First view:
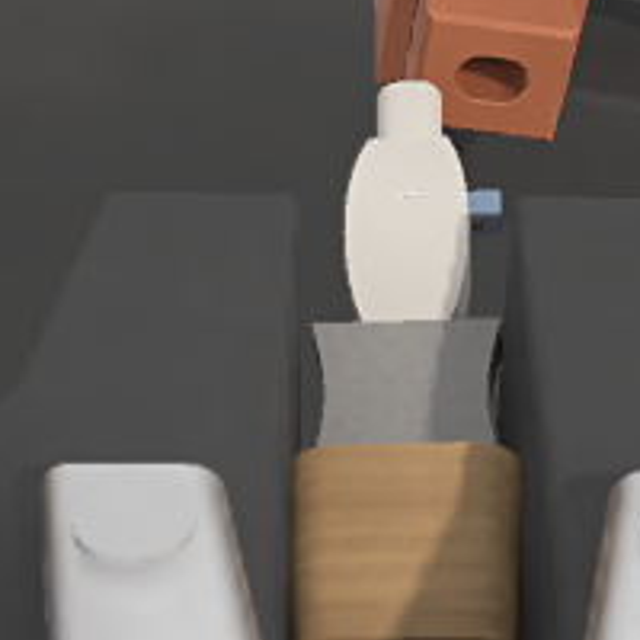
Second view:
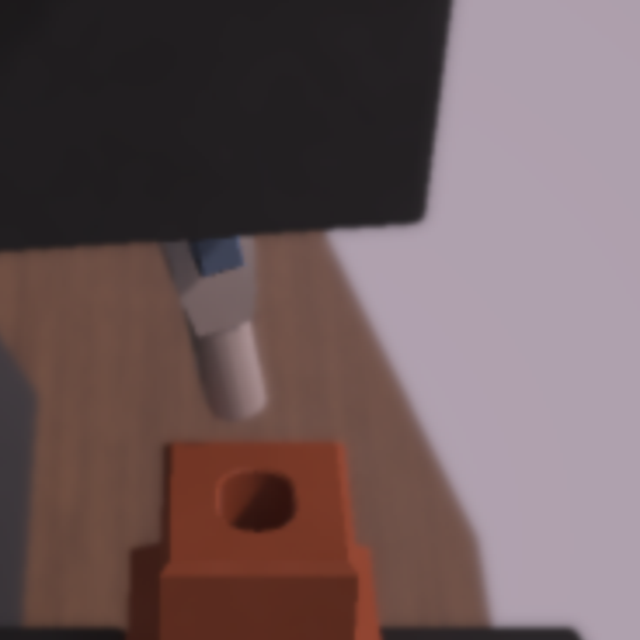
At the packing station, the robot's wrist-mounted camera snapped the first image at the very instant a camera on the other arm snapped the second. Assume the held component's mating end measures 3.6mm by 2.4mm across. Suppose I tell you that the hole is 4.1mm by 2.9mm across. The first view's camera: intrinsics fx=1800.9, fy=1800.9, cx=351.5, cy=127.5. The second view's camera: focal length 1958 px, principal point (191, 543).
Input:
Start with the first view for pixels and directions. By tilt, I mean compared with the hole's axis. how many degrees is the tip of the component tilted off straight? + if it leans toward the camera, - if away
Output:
+11°
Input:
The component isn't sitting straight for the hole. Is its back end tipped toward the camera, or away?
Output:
Away
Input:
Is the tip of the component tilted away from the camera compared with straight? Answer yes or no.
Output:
no
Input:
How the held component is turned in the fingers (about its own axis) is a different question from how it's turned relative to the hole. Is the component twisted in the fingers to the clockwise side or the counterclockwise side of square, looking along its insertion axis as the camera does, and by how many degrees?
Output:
the counterclockwise side, 5 degrees
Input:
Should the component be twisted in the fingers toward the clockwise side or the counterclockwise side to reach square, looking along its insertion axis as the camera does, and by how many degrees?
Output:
the clockwise side, 5 degrees
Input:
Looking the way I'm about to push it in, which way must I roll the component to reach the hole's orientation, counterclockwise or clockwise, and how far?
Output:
Clockwise, 13°.
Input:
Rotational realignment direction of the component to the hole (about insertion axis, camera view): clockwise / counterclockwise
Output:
clockwise
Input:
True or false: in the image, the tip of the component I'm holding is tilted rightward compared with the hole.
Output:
True
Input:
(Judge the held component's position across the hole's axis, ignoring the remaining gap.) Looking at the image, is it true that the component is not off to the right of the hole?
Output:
Yes
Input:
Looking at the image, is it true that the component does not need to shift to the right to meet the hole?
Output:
No
